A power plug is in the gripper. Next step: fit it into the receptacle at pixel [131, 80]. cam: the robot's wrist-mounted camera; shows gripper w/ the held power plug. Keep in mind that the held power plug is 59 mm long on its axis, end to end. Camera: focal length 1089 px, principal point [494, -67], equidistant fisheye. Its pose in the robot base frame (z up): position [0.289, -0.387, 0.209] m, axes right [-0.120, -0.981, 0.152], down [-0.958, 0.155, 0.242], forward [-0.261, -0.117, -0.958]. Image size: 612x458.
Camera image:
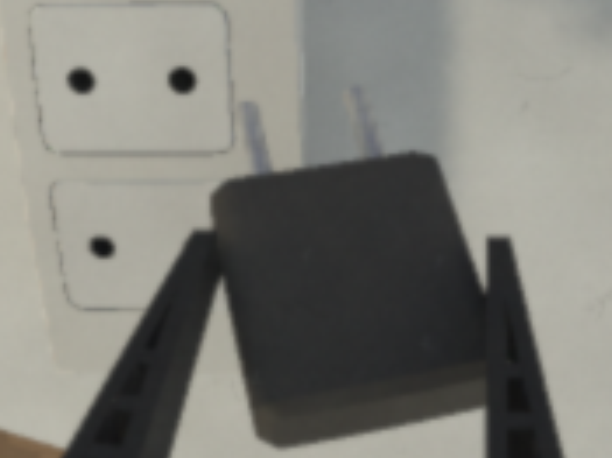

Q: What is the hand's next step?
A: Swing the power plug's tail end 18° to the left and 25° nearer to the camera, pivoting on its leading end. Shift the power plug 30 mm to the left and 10 mm further from the camera. Then slide it straight in.
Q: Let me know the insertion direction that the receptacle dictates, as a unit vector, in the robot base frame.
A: [0.00, 0.00, -1.00]
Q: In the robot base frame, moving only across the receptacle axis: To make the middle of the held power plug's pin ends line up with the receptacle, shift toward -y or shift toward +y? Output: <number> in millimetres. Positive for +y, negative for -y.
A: 31
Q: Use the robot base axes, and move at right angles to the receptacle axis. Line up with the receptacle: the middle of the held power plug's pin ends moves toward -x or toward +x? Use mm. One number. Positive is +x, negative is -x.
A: 3
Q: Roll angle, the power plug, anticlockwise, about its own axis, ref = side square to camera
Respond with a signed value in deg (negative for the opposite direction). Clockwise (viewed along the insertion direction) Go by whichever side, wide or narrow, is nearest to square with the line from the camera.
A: -10
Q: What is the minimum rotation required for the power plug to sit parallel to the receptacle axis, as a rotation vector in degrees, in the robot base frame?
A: [-7, 30, 0]
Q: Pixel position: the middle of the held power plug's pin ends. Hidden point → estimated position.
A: [300, 99]
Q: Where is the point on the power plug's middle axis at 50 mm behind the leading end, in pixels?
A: [371, 362]
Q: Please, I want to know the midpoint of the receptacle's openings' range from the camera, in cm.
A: 20.2 cm
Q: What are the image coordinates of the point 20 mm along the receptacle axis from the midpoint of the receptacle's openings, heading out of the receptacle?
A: [112, 125]
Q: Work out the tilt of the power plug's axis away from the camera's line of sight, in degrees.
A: 52°
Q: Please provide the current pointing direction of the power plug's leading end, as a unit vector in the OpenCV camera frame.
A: [-0.30, -0.67, 0.68]
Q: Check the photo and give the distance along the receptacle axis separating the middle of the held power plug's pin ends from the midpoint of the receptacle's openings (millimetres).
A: 12 mm
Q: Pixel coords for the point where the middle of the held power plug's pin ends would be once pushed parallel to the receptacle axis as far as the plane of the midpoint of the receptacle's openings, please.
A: [301, 73]
